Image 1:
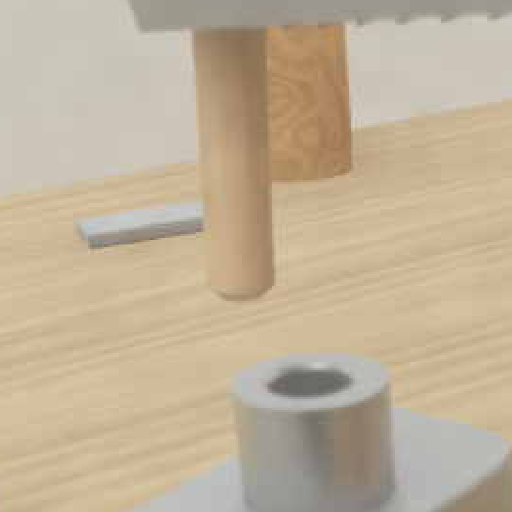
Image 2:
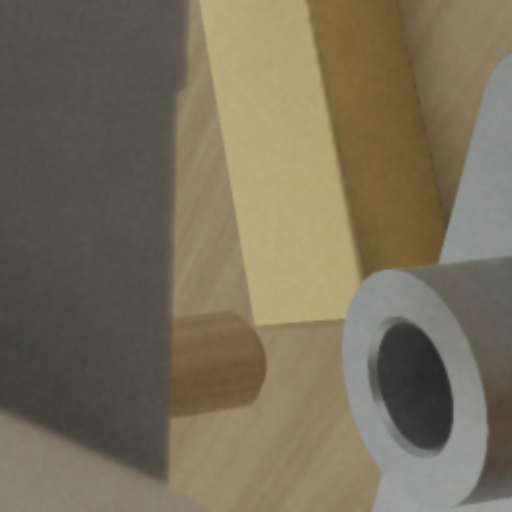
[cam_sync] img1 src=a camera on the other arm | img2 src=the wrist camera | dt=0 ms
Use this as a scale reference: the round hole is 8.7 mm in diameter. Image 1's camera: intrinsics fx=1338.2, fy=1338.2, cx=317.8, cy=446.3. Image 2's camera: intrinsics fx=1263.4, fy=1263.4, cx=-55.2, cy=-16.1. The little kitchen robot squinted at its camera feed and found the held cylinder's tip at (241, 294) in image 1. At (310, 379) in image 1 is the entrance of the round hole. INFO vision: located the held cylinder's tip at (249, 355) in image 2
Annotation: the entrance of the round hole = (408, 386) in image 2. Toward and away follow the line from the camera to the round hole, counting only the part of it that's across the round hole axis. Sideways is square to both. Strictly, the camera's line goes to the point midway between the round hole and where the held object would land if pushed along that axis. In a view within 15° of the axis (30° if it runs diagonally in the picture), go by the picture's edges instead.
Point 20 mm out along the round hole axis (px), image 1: (294, 187)
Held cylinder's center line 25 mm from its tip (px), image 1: (228, 41)
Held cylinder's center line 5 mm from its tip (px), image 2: (190, 365)
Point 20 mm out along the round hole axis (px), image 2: (151, 422)
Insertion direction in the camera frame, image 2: [0.96, -0.03, 0.28]
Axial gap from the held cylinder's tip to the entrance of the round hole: 8.6 mm
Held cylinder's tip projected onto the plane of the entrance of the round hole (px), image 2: (350, 342)
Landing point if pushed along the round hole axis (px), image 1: (249, 373)
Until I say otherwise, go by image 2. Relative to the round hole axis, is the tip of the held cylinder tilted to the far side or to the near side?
Far side
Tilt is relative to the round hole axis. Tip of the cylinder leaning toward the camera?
No
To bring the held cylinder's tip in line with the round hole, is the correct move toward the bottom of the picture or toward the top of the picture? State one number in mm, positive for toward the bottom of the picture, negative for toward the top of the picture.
3.5
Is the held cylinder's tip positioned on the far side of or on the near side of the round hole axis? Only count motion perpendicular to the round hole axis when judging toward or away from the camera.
Far side
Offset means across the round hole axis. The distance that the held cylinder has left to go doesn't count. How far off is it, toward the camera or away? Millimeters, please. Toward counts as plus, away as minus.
-6.2 mm
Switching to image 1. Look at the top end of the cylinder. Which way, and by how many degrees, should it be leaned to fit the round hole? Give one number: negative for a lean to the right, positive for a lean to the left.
+2.6°
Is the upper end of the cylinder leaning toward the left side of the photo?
No
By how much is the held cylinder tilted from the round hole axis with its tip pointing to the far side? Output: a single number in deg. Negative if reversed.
1.3
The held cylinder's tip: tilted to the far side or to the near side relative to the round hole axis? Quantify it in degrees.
Far side, 1.3°
